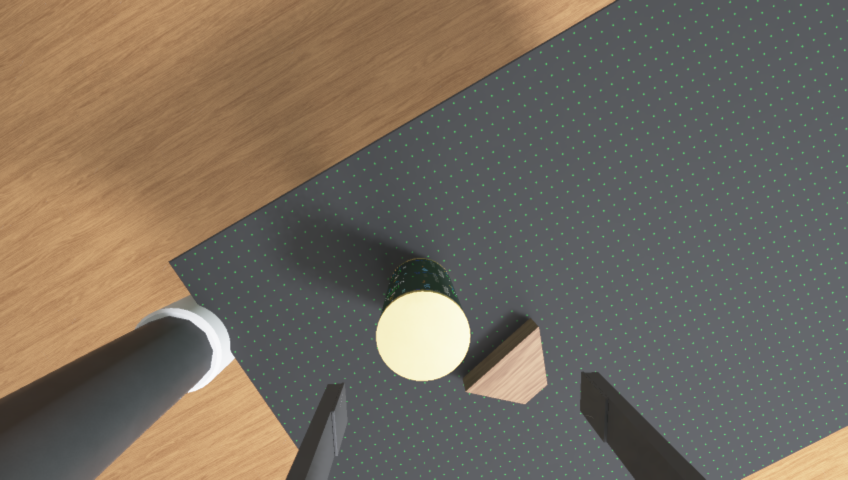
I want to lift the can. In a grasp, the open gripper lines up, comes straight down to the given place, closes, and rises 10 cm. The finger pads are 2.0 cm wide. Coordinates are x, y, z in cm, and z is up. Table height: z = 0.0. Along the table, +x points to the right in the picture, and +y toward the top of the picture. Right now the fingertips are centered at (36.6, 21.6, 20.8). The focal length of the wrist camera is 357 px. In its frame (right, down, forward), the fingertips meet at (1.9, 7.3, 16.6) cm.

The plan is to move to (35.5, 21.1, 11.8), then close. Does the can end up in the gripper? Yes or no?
Yes
